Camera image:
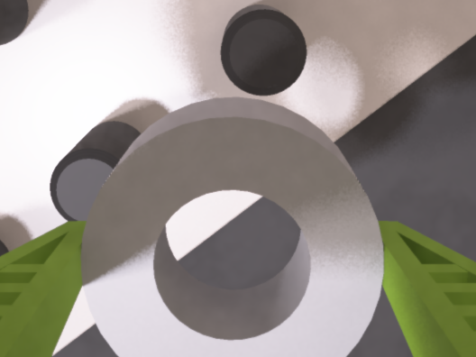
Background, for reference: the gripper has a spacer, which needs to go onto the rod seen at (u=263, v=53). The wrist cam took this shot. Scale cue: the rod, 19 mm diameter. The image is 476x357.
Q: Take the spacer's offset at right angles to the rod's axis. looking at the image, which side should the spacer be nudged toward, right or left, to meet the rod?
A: right
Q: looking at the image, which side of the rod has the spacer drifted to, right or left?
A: left
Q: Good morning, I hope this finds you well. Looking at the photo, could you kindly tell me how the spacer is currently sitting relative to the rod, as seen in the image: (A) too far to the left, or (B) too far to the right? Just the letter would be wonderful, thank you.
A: A
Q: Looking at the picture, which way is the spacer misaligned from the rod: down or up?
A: Down
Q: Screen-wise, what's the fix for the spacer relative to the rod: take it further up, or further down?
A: Take it further up on the screen.
